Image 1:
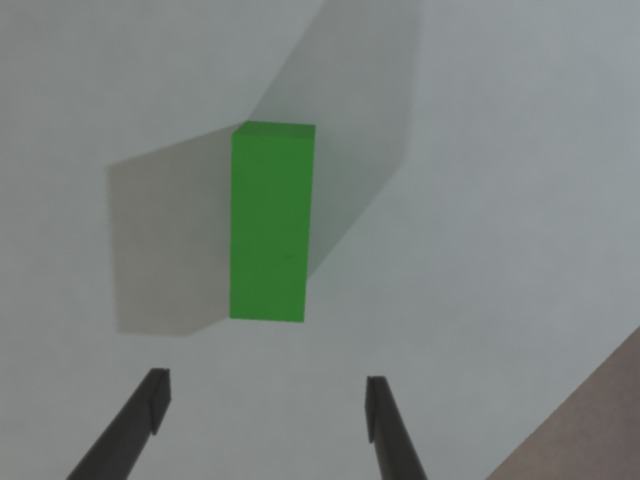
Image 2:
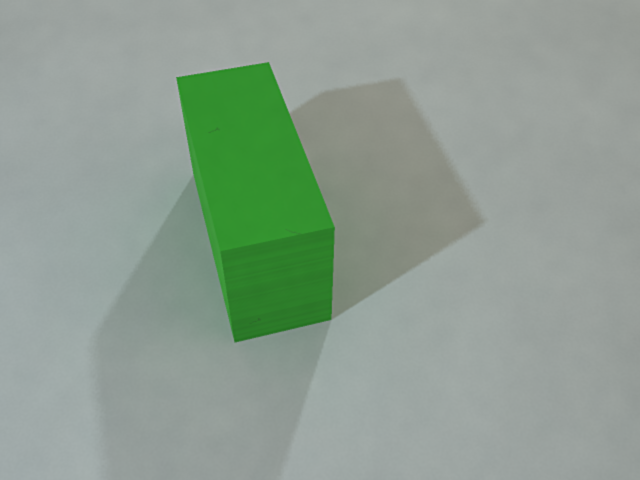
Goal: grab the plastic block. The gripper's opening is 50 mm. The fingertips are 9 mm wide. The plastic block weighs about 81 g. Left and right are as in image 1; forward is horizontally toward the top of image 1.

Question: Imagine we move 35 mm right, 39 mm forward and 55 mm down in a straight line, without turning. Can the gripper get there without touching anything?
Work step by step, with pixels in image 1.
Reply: Path of the gripper's tip: (268, 387) to (387, 191)
Height above the table: 117 mm to 62 mm
Nothing is in the way.
Answer: Yes.
